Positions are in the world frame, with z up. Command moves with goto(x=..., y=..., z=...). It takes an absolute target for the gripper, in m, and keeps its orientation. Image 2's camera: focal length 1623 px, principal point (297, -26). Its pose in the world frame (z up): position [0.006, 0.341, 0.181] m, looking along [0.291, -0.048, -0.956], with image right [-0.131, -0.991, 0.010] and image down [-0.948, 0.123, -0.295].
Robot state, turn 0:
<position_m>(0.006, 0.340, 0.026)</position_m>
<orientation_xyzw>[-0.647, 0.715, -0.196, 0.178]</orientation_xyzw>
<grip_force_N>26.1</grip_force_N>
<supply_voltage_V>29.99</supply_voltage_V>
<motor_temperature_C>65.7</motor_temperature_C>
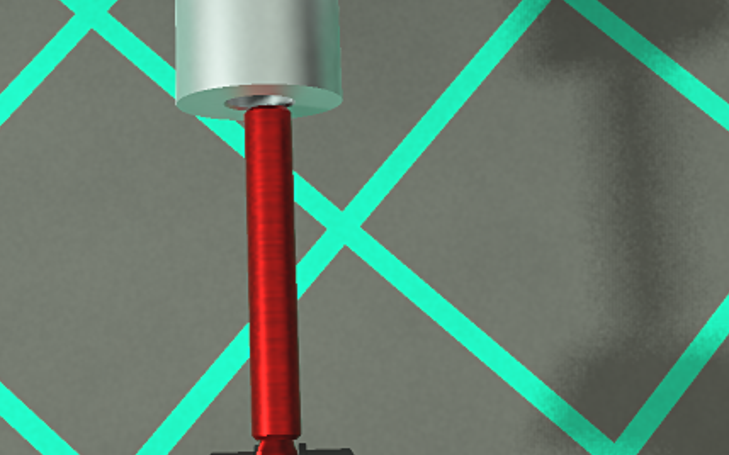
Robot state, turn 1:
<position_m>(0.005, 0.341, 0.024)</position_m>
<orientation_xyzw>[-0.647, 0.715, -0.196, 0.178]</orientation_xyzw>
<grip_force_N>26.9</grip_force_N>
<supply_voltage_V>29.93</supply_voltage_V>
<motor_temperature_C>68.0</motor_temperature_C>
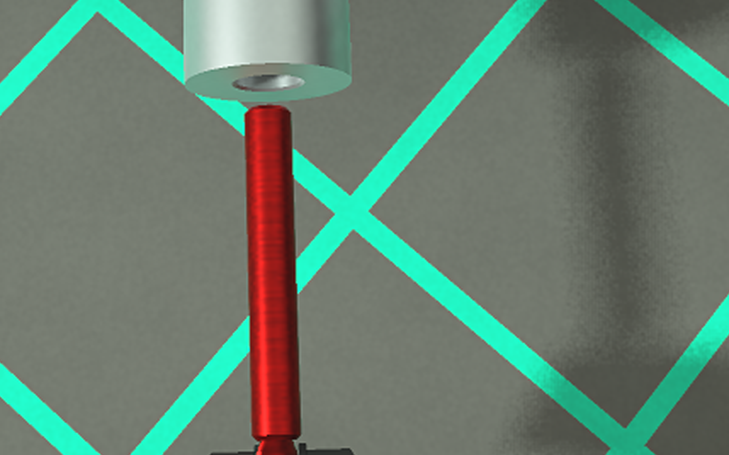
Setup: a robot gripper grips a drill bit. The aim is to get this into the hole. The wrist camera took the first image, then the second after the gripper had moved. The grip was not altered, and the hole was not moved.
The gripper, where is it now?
(0.005, 0.341, 0.024)
